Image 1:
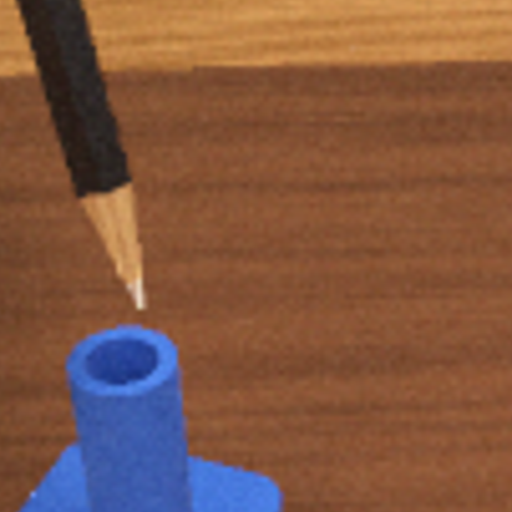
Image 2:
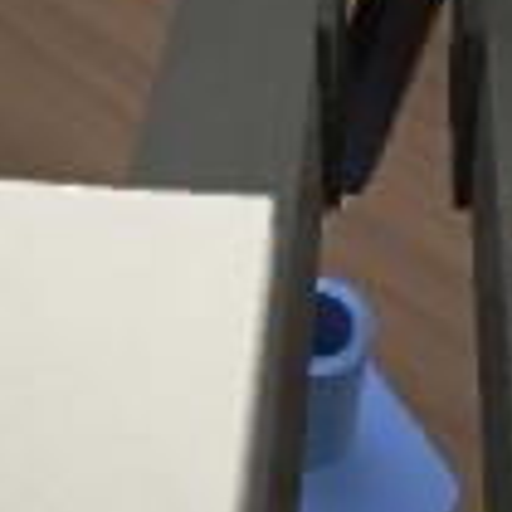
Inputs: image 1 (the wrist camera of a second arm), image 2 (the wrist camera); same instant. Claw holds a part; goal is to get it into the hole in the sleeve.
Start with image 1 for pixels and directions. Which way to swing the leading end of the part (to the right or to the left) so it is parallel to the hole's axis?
left
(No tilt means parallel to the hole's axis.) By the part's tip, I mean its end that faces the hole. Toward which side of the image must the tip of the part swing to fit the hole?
Left
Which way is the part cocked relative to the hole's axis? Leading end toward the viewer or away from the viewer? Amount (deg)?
7° toward
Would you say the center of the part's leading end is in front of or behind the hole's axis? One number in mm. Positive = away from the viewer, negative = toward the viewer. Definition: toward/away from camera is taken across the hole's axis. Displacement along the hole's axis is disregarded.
-7.6
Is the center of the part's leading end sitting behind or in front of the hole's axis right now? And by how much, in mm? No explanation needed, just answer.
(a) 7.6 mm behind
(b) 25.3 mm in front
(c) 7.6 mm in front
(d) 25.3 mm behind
c
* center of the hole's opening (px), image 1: [121, 360]
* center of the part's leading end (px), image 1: [141, 308]
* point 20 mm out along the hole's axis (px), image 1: [106, 241]
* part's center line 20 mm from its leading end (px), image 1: [100, 173]
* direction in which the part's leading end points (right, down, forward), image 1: [0.20, 0.81, 0.55]
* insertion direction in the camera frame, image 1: [0.03, 0.77, 0.63]
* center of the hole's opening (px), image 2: [316, 325]
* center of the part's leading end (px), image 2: [323, 224]
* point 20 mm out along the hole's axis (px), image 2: [322, 254]
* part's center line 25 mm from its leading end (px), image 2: [351, 145]
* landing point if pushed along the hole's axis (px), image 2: [319, 274]
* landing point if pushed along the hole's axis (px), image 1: [151, 391]
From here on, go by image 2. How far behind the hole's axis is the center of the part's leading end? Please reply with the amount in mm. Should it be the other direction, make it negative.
8.4
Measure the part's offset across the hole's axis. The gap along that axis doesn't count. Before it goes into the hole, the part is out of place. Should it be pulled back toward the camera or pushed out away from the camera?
Pulled back
